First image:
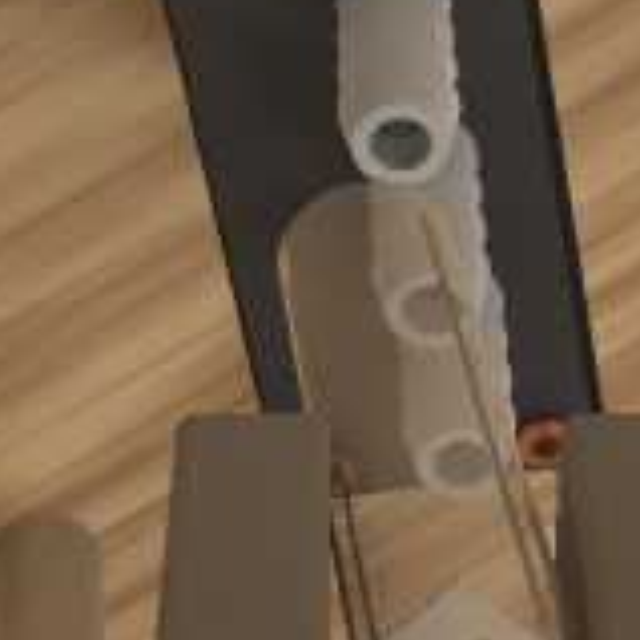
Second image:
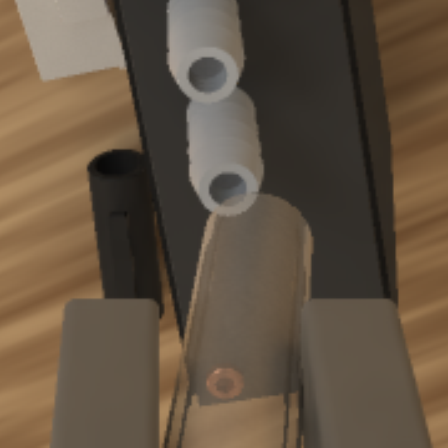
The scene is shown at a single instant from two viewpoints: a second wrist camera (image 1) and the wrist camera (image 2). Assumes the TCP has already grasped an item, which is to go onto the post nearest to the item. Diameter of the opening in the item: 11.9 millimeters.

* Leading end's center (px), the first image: x=365, y=252
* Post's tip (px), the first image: x=400, y=144
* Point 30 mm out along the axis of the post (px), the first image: x=412, y=374
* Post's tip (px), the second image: x=228, y=189
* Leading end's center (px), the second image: x=258, y=238
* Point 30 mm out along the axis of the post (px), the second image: x=239, y=311
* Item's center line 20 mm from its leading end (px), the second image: x=246, y=329
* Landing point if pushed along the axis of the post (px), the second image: x=251, y=185
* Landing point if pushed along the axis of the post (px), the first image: x=362, y=150
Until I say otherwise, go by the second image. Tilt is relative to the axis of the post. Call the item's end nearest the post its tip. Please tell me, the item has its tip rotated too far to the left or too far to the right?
Too far to the right.
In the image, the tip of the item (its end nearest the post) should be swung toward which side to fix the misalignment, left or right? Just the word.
left
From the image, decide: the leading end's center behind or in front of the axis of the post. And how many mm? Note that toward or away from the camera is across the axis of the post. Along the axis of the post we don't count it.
0 mm
